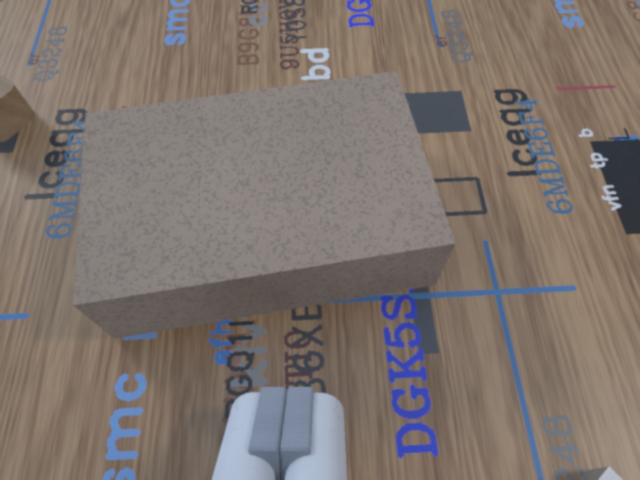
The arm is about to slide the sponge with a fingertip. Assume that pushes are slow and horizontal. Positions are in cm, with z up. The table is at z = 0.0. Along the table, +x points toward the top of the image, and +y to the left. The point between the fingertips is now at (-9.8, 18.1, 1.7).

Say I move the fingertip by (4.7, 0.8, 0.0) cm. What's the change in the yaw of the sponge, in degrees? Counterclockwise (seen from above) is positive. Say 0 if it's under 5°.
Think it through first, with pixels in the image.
The push goes from (287, 411) to (267, 248).
In the image, it goes mostly up.
The center of mass is at (261, 199). Projected to the push's height, it's at (260, 194).
The push's line passes through the center of mass.
Pushing up, through the center of mass, slides it with almost no turn.
Answer: 0

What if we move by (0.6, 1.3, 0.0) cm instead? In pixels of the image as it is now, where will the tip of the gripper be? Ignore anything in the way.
(238, 387)

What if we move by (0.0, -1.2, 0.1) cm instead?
(333, 410)

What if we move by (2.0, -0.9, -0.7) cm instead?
(321, 341)

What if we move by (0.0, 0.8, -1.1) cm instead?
(260, 418)
